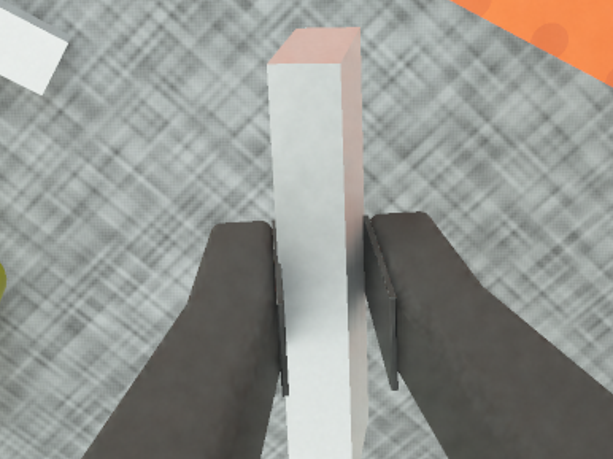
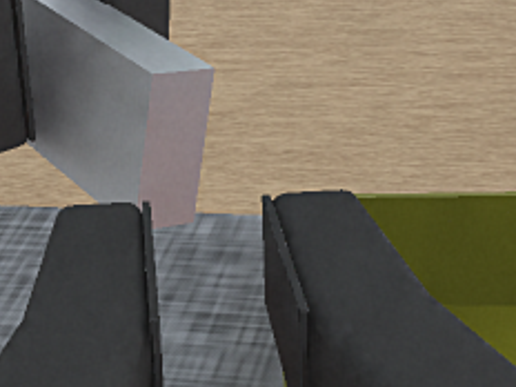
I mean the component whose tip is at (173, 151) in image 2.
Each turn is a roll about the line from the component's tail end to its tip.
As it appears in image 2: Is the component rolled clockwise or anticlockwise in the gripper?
clockwise
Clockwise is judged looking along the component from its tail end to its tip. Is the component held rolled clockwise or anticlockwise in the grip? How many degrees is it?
12° anticlockwise
